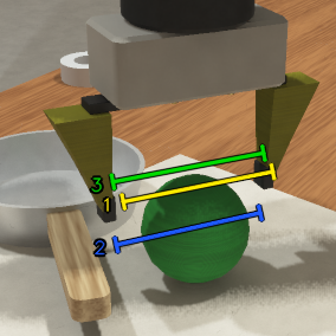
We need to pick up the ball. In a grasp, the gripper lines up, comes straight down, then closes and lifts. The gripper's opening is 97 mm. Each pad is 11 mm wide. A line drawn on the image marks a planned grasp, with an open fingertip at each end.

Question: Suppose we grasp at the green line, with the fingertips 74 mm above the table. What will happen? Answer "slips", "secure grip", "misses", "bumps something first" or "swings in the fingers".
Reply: misses
